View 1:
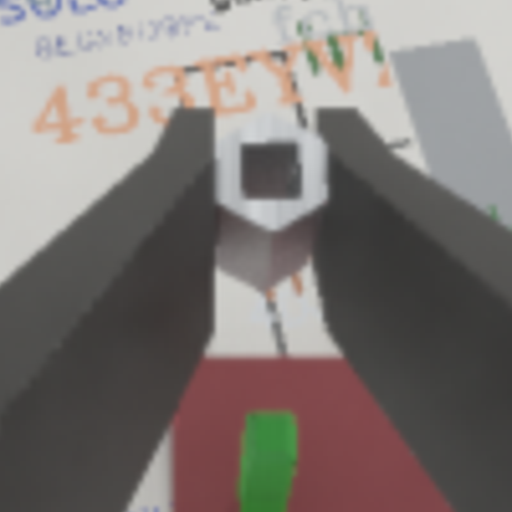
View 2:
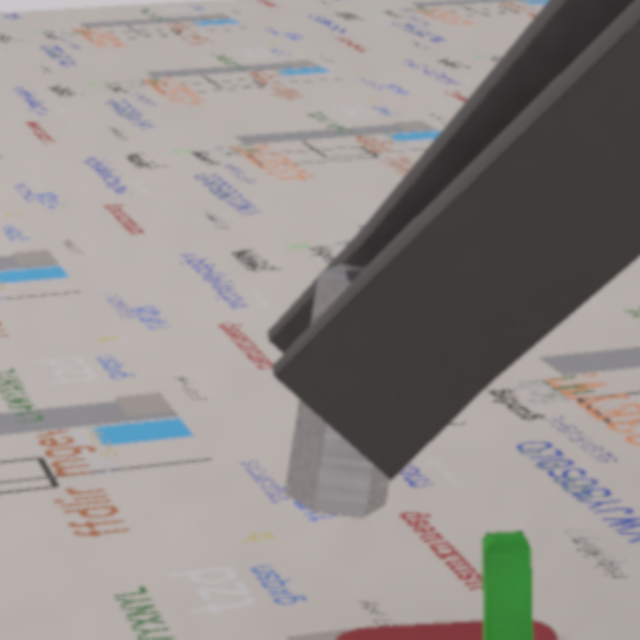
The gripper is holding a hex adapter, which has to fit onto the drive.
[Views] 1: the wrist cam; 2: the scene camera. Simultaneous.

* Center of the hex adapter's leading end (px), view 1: x=260, y=241
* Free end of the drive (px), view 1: x=271, y=434
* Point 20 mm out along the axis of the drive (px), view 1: x=280, y=381
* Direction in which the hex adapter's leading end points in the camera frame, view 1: [0.00, 0.41, 0.91]
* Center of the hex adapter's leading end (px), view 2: x=334, y=501
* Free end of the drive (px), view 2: x=506, y=536
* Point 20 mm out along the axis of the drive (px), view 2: x=503, y=396
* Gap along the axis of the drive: 6.7 mm
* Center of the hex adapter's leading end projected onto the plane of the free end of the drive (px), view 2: x=336, y=548
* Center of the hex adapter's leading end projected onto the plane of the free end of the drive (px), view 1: x=258, y=262

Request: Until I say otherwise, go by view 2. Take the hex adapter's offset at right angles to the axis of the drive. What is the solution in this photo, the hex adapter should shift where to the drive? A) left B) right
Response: B

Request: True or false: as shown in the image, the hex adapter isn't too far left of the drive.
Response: False

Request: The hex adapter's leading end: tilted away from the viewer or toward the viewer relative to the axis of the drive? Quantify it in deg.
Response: 0.2 deg toward

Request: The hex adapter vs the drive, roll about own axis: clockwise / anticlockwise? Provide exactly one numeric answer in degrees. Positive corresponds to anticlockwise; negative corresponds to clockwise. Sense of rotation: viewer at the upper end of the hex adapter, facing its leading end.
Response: 1.5

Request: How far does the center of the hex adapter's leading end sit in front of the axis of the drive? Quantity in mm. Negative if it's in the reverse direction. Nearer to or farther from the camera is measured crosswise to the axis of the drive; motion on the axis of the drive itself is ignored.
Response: 3.2

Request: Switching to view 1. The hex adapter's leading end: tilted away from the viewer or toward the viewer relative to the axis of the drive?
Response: Away

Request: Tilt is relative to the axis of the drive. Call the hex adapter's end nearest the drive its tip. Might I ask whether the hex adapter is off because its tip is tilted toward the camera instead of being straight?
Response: No

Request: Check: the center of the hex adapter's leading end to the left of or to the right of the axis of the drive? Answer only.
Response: Left

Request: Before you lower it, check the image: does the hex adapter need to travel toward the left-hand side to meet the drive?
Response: No
